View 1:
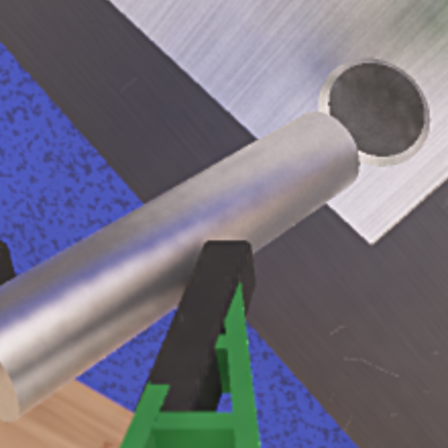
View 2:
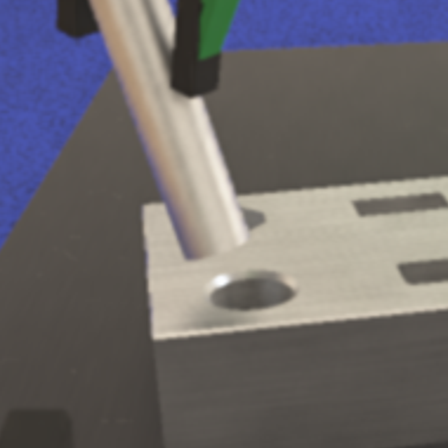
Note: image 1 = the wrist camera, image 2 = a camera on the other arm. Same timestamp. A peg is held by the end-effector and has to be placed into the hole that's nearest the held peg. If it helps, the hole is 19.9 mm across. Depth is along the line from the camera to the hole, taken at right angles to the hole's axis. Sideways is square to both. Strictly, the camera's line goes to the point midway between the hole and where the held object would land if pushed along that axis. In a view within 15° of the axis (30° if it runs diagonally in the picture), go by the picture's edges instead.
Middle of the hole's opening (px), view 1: [373, 113]
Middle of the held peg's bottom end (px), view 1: [325, 151]
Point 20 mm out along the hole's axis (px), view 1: [338, 157]
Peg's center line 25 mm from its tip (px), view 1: [231, 210]
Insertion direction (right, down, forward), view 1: [0.25, -0.43, 0.87]
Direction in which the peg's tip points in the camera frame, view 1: [0.54, -0.41, 0.73]
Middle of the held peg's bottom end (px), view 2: [217, 247]
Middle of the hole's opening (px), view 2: [251, 289]
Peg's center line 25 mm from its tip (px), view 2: [180, 144]
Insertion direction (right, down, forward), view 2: [0.05, 0.90, 0.43]
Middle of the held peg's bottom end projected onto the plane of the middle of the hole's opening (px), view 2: [220, 289]
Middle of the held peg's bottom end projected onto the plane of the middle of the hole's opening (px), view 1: [344, 128]

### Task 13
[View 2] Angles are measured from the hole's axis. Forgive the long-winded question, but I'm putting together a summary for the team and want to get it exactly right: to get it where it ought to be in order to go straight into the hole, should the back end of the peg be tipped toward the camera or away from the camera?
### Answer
Toward

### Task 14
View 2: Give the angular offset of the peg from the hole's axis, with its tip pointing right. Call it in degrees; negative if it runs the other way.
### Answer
+15

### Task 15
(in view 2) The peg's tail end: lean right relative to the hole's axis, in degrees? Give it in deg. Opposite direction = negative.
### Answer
-15

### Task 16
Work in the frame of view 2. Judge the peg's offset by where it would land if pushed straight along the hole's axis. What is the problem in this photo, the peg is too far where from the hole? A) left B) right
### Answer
A

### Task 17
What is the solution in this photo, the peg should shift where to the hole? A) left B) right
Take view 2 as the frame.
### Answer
B

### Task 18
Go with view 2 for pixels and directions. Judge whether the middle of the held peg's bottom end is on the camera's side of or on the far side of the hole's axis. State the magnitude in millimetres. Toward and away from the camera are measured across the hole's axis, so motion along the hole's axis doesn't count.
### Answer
Far side, 1.4 mm

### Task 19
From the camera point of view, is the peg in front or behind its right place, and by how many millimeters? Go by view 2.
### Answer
Behind, 1.4 mm
